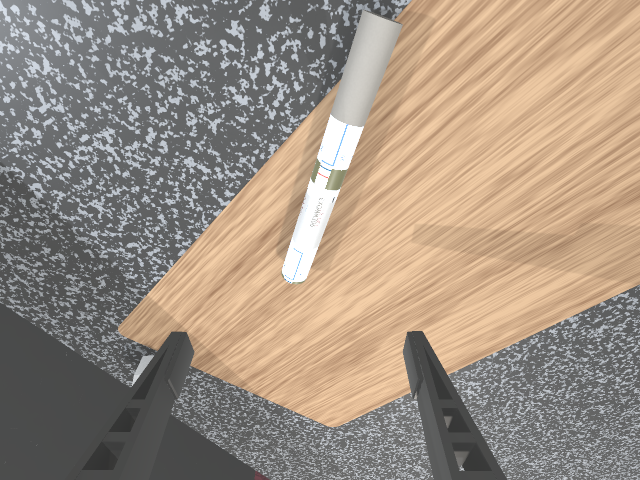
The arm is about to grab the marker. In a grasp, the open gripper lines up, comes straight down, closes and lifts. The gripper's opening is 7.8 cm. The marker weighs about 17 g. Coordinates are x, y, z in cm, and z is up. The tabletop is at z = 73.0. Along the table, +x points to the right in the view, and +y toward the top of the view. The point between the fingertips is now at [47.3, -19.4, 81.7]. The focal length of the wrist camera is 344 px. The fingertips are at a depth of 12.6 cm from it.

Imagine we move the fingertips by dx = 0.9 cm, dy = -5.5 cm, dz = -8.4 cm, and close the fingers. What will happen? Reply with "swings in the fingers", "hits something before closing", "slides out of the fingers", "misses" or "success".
misses
